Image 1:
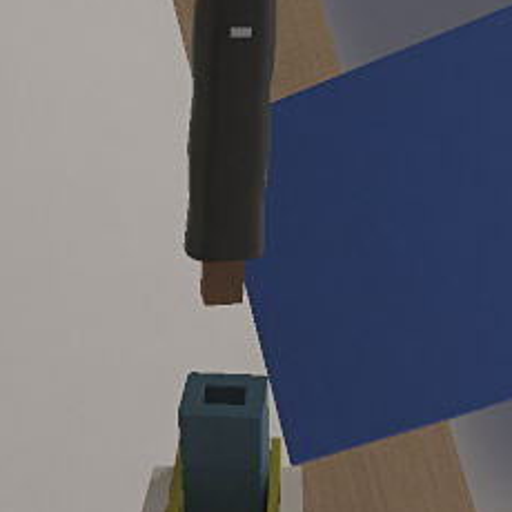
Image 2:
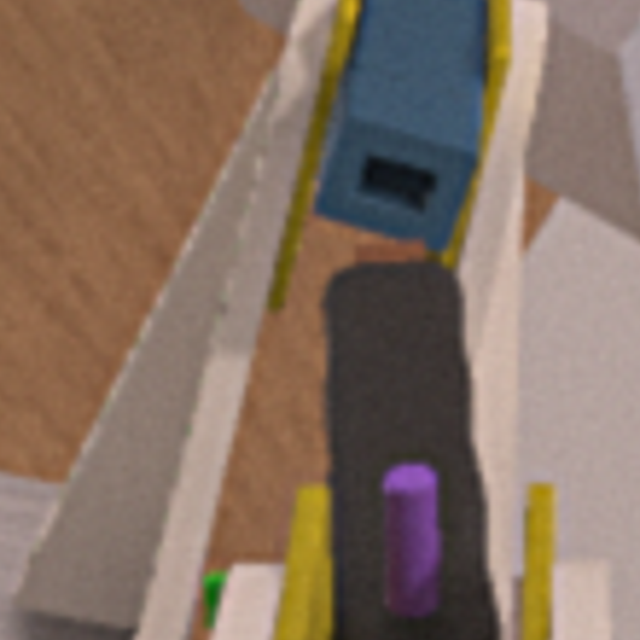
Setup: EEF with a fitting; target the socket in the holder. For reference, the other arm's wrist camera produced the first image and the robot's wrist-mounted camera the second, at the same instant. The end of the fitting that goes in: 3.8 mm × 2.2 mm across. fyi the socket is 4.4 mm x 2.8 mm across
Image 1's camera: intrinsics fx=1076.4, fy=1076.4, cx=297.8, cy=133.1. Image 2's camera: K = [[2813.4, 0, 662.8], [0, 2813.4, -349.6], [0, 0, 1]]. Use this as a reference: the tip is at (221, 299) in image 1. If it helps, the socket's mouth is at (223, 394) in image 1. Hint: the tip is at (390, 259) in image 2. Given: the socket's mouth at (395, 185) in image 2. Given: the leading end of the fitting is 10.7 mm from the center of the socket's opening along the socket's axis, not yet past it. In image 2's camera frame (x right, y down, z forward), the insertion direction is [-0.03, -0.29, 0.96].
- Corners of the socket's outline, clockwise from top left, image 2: (367, 154), (438, 175), (423, 215), (353, 195)
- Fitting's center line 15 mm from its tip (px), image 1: (228, 159)

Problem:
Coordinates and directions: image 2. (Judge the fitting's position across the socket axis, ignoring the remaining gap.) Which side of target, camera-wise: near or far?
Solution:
Near.

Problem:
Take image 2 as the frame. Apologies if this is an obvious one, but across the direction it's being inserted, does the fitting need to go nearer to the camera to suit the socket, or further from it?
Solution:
further

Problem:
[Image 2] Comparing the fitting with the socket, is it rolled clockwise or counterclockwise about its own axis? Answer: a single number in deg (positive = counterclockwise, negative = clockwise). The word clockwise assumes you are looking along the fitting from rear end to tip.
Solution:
+19

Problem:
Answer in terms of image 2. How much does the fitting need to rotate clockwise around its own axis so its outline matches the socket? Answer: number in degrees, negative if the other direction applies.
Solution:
+19
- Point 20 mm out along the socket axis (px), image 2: (374, 364)
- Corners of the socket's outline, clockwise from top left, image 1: (204, 384), (246, 386), (243, 404), (200, 402)
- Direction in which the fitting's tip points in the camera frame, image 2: [-0.12, -0.24, 0.96]
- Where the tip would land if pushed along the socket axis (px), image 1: (225, 387)
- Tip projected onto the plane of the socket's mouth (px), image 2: (400, 169)

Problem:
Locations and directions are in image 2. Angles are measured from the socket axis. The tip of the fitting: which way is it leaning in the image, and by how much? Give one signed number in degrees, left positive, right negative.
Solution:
5°
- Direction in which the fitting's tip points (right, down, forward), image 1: [-0.07, 0.93, 0.35]
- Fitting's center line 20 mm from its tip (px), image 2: (401, 443)

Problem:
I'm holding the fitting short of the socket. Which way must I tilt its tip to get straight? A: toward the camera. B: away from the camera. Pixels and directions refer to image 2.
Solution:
A

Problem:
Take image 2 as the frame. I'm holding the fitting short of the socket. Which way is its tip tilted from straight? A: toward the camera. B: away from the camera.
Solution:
B

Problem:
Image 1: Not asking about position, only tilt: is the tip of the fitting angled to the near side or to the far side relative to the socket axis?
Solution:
Near side

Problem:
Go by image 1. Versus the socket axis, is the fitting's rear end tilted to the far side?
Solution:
Yes

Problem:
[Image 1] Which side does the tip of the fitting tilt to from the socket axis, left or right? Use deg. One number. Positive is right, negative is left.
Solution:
-5
